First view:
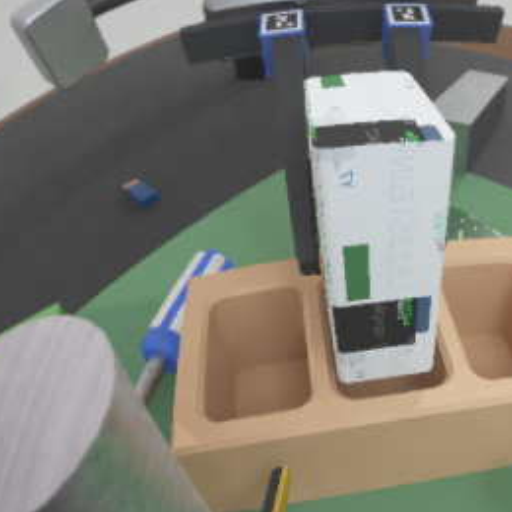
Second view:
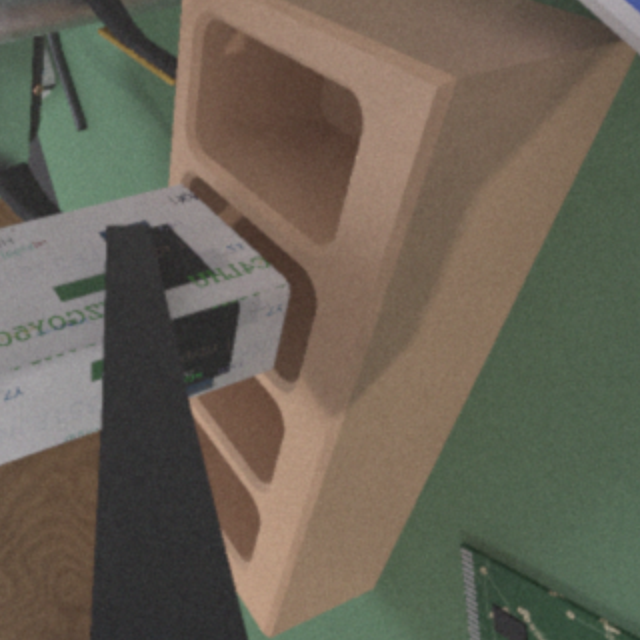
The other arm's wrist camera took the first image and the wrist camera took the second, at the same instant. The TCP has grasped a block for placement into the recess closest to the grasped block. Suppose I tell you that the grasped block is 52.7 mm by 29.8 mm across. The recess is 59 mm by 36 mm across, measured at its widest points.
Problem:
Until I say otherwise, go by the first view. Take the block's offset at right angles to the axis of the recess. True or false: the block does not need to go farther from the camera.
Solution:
False
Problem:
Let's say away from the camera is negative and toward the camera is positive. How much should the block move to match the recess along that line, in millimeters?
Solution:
-1.0 mm
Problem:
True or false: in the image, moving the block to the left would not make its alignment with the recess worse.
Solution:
False
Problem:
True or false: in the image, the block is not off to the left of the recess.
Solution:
False
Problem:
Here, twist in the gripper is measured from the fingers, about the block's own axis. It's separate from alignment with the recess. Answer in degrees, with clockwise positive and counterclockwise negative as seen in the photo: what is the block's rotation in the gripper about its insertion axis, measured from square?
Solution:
-2°
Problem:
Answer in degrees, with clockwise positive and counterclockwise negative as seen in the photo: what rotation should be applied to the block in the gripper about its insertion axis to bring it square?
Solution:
+2°
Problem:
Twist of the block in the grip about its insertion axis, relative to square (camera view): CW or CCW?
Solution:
CCW
